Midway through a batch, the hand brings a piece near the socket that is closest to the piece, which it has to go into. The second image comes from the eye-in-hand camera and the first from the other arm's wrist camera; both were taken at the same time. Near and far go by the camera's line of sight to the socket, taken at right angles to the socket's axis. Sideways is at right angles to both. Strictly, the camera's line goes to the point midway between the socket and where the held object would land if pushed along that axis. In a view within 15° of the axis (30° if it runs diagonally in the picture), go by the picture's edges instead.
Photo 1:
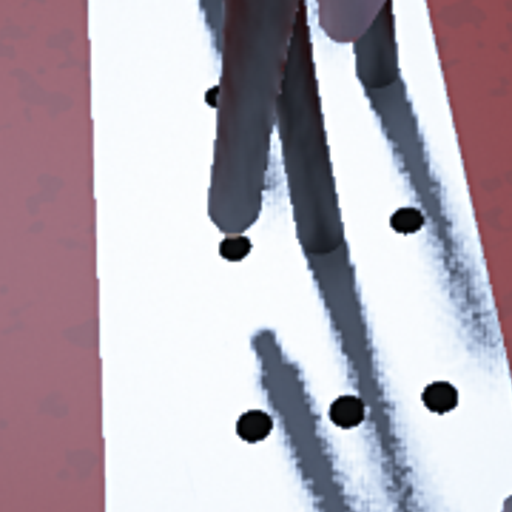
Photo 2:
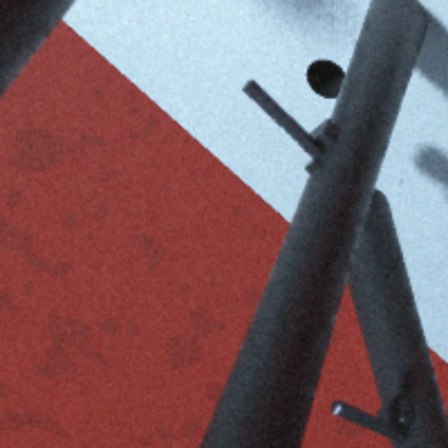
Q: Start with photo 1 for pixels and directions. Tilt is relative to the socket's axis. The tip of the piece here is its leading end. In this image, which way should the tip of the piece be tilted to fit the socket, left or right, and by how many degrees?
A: Right, 6.5 degrees
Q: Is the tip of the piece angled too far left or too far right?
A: Too far left
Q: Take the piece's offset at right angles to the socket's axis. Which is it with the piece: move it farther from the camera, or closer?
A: Move it farther from the camera, 5 mm.
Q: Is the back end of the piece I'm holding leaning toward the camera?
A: Yes.
